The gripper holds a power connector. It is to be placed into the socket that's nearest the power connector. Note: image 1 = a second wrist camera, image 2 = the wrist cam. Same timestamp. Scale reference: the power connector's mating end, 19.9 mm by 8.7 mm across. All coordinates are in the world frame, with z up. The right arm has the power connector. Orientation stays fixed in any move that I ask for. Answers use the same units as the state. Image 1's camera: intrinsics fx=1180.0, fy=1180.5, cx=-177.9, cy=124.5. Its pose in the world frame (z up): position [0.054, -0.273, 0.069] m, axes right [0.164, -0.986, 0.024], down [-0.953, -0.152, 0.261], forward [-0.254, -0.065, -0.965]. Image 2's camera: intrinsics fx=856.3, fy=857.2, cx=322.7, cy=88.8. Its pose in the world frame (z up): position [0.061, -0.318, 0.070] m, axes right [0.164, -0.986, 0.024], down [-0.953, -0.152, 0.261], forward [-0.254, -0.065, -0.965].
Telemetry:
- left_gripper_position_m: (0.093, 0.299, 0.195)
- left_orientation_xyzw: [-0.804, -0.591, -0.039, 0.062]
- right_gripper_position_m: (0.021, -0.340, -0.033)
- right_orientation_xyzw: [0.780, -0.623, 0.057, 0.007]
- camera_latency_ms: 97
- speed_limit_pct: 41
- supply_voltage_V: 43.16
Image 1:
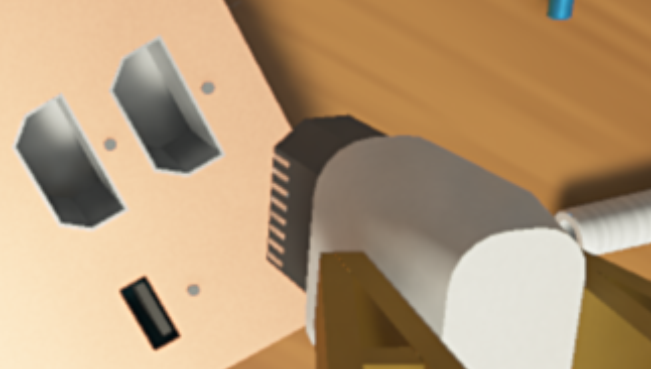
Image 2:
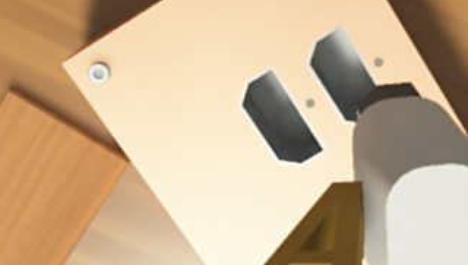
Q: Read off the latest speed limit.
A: 41%

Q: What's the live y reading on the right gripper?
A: -0.340

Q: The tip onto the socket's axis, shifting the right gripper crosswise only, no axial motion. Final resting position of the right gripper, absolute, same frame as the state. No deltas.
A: (0.020, -0.336, -0.033)
